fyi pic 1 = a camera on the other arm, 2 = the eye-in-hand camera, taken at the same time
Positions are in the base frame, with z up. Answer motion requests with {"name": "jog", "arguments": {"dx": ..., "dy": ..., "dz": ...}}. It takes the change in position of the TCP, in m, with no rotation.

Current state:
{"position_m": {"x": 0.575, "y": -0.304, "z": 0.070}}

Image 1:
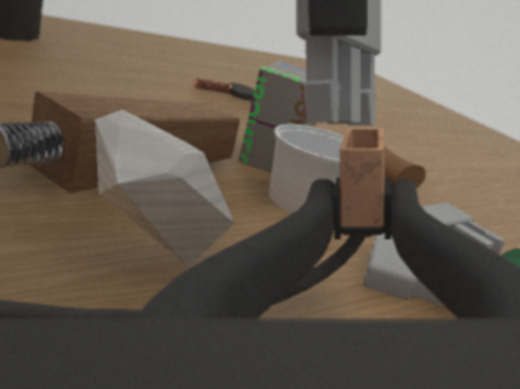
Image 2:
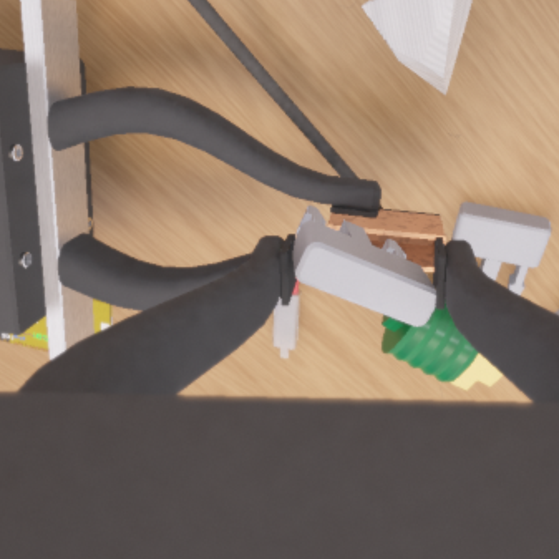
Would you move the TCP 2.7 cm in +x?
{"name": "jog", "arguments": {"dx": 0.027, "dy": 0.000, "dz": 0.000}}
